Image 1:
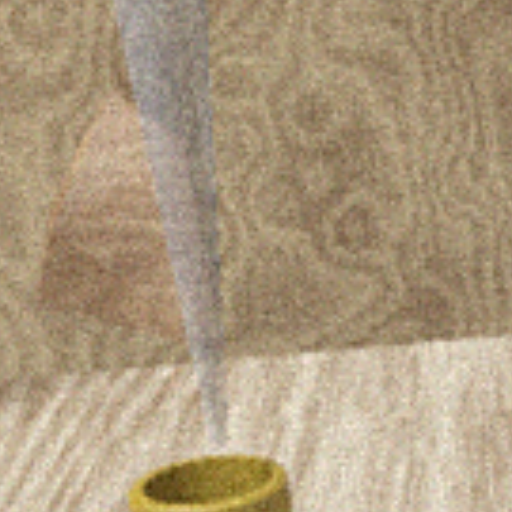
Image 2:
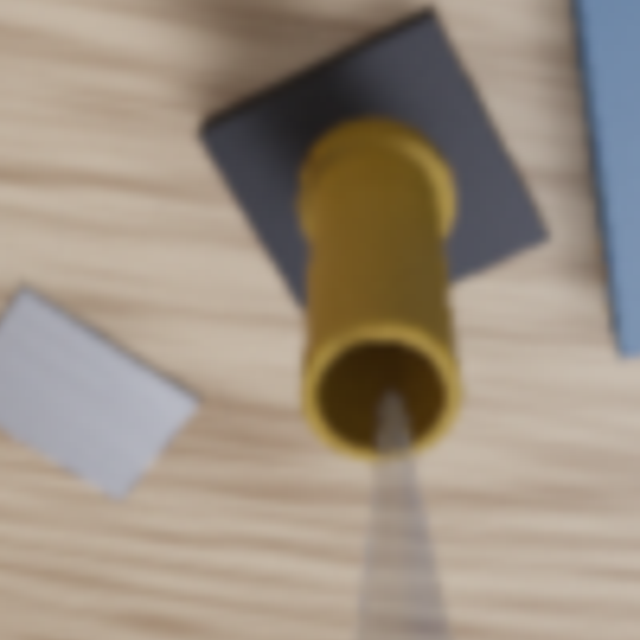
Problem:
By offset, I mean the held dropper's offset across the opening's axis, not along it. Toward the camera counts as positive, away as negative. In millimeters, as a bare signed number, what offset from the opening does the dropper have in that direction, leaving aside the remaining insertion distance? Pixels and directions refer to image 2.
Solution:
1.7
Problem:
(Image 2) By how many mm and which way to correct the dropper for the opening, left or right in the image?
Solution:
1.1 mm left
